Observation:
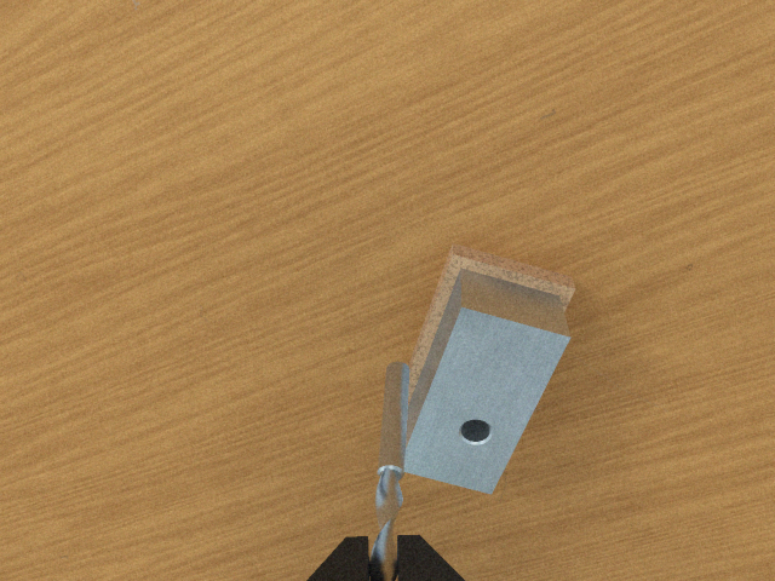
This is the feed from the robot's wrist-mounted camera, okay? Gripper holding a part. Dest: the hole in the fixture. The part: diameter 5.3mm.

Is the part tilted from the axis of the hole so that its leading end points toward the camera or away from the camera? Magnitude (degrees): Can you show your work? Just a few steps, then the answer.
If it were straight, the part would be seen about 37° from end-on
It's seen about 46° from end-on
Its tail end leans 46 - 37 = 9° away from the camera, so its leading end points toward the camera
So: Toward, 9 degrees

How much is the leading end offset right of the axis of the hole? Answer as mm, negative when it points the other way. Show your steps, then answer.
Leading end at [398, 368], hole at [475, 432]
Gap along the axis ≈ 1.7 mm
Pushed straight in, it lands at [398, 363]
Its miss has a component of 78.6 px left
Scale that way ≈ 4.29 px/mm
Offset = 78.6 / 4.29 = 18.3 mm
So: -18.3

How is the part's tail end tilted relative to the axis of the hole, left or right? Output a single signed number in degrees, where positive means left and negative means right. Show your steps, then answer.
Leading end at [398, 368]
30 mm back along its center line: [390, 481]
If it were straight, that would be at [387, 463]
The difference has a component of 1.9 px right
At about 5.26 px/mm, that's 1.9 / 5.26 = 0.4 mm
Its tail end leans asin(0.4 / 30) = 1° that way, so its leading end points left
So: -1

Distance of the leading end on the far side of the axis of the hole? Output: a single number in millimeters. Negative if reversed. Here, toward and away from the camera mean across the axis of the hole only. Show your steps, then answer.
Leading end at [398, 368], hole at [475, 432]
Gap along the axis ≈ 1.7 mm
Pushed straight in, it lands at [398, 363]
Its miss has a component of 65.9 px toward the camera
Scale that way ≈ 3.37 px/mm
Offset = 65.9 / 3.37 = 19.6 mm
So: -19.6

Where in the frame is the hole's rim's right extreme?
[490, 432]

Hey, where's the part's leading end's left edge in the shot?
[388, 367]

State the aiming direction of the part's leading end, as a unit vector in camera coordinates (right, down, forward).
[0.06, -0.64, 0.77]

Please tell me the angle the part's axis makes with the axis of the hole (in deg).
10 degrees
